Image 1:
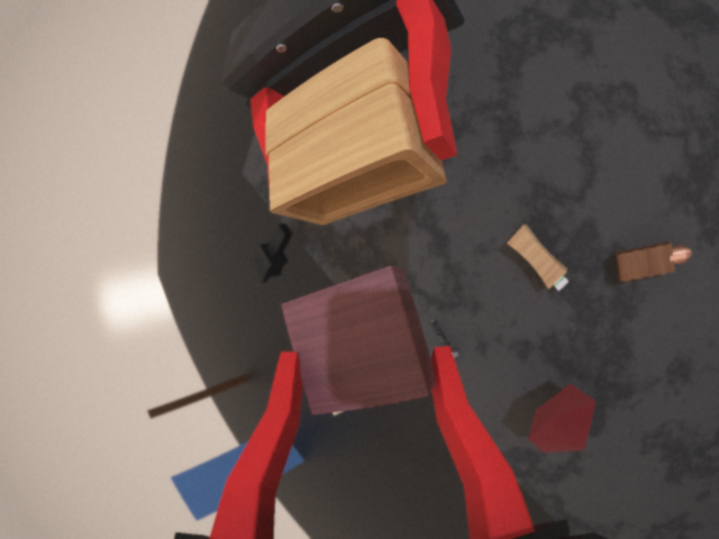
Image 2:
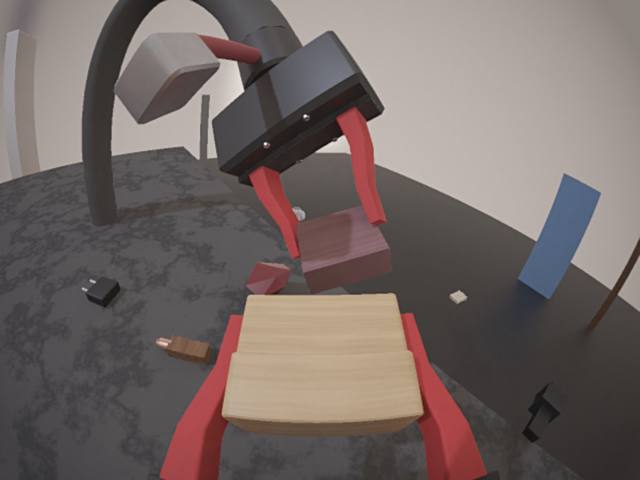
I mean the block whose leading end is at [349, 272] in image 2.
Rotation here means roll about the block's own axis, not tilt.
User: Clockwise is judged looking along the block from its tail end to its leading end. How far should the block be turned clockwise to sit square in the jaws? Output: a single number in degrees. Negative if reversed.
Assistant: 22
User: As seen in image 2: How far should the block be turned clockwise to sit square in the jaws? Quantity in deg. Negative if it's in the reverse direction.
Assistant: -22
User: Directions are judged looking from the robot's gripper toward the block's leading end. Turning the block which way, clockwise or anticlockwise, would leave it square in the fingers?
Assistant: clockwise
